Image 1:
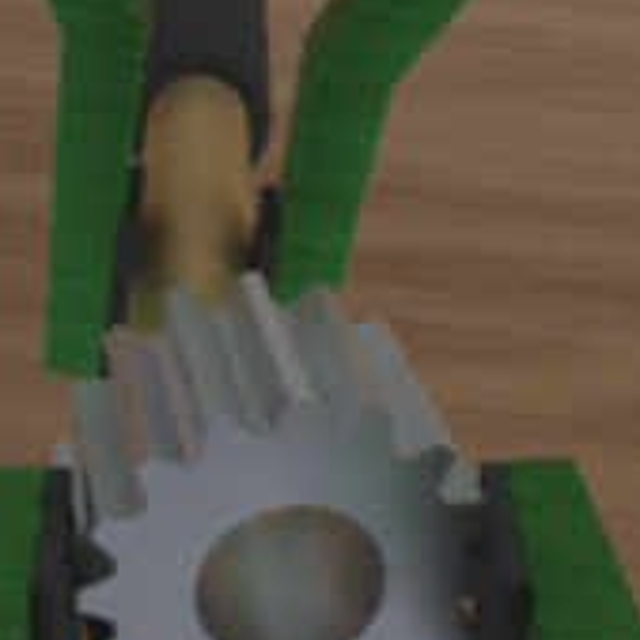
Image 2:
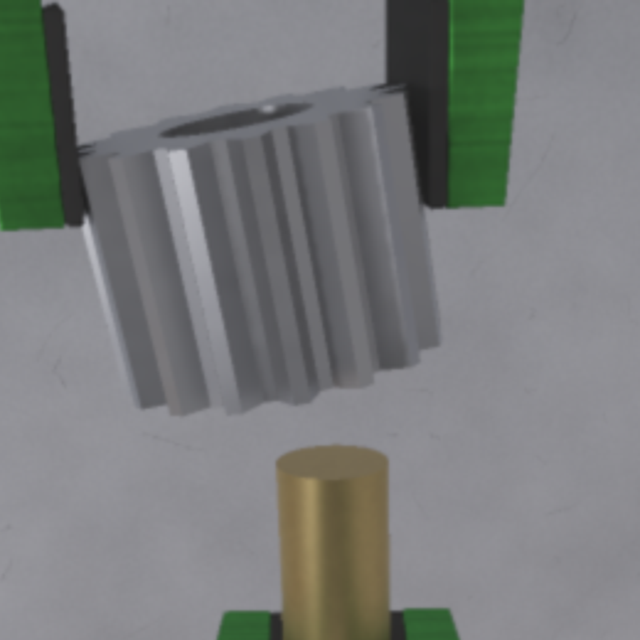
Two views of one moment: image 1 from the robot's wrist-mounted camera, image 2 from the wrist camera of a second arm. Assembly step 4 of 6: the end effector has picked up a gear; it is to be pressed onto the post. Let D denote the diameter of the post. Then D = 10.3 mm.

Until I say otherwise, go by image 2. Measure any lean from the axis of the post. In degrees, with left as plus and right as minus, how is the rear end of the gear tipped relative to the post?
+9°
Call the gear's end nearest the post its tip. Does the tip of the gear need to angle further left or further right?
Further left
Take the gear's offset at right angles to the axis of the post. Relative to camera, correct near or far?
Far
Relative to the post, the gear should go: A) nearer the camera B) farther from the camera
B
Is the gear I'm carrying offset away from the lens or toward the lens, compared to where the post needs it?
It's offset toward the lens.
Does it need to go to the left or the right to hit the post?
right
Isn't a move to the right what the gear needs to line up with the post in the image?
Yes
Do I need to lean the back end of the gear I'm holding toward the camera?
No.
